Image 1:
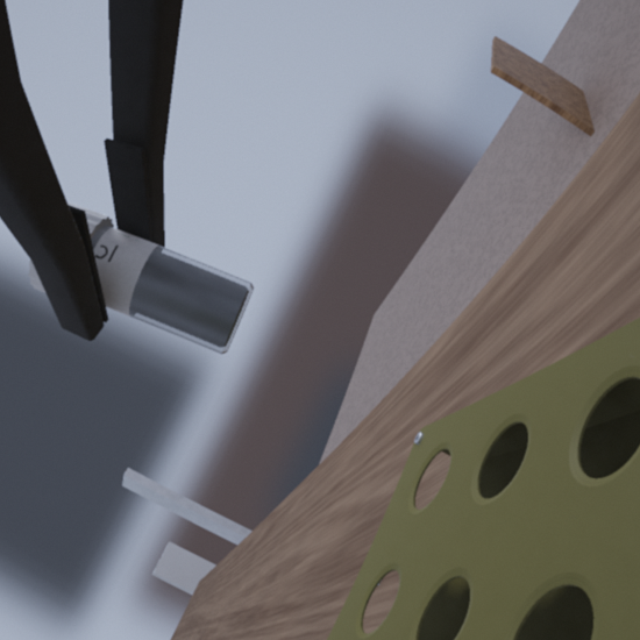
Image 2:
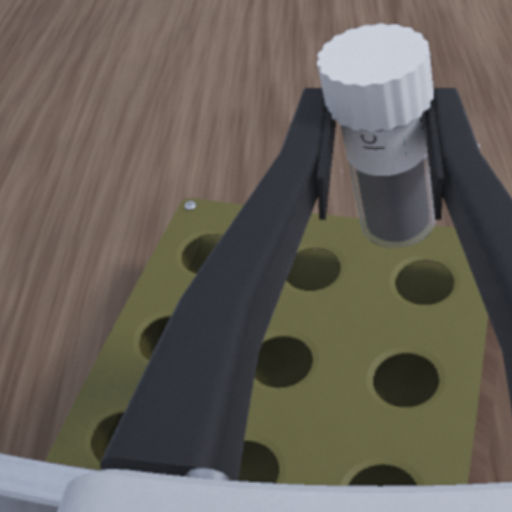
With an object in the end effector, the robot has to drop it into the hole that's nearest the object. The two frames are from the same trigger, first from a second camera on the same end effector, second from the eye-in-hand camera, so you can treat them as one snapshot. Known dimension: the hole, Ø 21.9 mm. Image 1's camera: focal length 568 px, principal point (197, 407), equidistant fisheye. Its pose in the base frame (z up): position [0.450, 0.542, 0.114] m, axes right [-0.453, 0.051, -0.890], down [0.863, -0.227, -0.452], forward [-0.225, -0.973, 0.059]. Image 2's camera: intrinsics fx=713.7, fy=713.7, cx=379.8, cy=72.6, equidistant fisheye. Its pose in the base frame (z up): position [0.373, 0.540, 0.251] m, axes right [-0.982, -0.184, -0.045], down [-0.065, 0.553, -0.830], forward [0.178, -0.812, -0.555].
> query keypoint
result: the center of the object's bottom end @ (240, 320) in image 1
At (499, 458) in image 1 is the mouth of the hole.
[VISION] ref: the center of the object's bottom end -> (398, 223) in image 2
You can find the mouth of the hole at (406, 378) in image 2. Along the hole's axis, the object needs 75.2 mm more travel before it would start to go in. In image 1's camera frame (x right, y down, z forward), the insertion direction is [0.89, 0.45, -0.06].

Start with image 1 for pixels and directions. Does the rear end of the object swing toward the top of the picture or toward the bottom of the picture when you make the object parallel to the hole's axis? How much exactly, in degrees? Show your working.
Tip at (240, 320)
30 mm back along its center line: (126, 273)
If it were straight, that would be at (130, 267)
The difference has a component of 7.6 px toward the bottom of the picture
At about 4.06 px/mm, that's 7.6 / 4.06 = 1.9 mm
Its rear end leans asin(1.9 / 30) = 4° that way, so its tip points toward the top of the picture
Answer: 4 degrees up
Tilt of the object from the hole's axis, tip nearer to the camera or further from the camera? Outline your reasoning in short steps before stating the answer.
Tip at (240, 320)
30 mm back along its center line: (126, 273)
If it were straight, that would be at (130, 267)
The difference has a component of 1.4 px nearer to the camera
At about 1.1 px/mm, that's 1.4 / 1.1 = 1.3 mm
Its rear end leans asin(1.3 / 30) = 2° that way, so its tip points further from the camera
Answer: Further
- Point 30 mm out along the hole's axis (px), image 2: (404, 325)
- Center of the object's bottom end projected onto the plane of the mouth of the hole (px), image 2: (404, 380)
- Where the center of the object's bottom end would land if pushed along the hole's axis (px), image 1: (501, 459)
